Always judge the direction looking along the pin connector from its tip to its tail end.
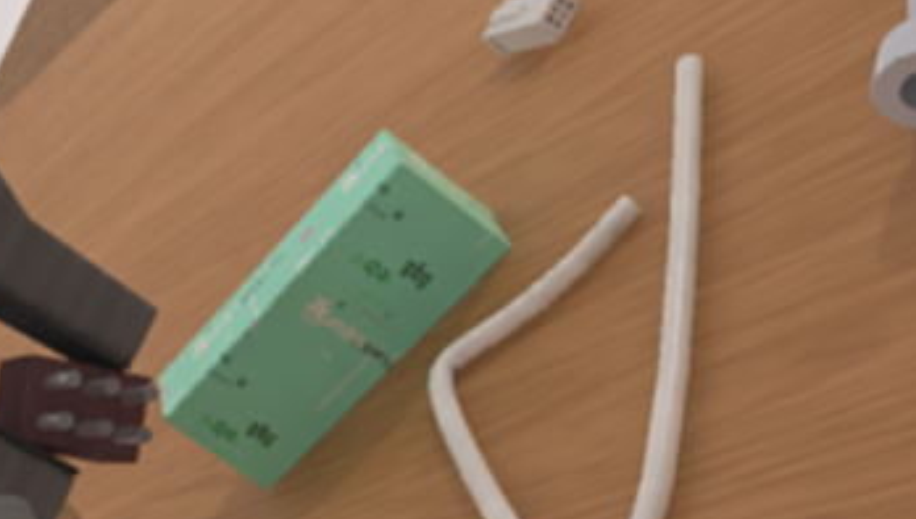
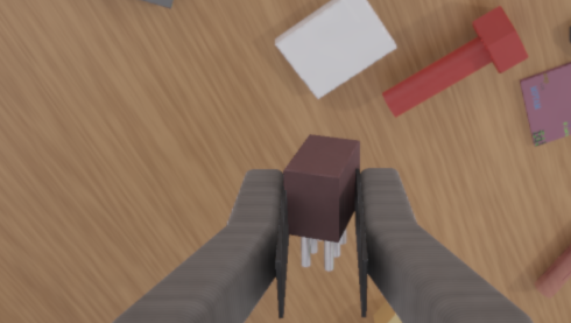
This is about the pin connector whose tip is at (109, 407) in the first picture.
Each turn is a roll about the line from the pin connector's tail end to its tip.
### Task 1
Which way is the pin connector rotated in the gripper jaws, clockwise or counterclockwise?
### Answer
counterclockwise

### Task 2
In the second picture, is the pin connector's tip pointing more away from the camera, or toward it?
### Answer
away
